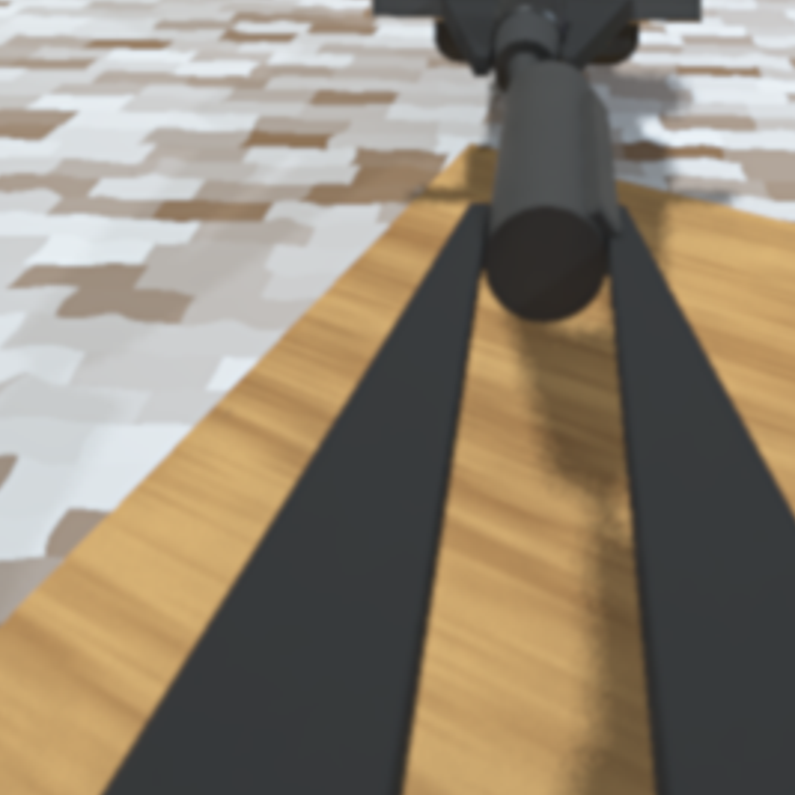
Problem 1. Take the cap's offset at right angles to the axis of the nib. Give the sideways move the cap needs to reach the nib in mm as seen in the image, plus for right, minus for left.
-5.5 mm

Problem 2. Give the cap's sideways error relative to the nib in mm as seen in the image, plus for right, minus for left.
+5.5 mm

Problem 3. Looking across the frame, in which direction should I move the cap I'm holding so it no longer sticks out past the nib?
To the left.

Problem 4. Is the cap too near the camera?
No

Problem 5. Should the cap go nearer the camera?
Yes

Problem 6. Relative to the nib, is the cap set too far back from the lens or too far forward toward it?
Too far back from the lens, 2.1 mm.
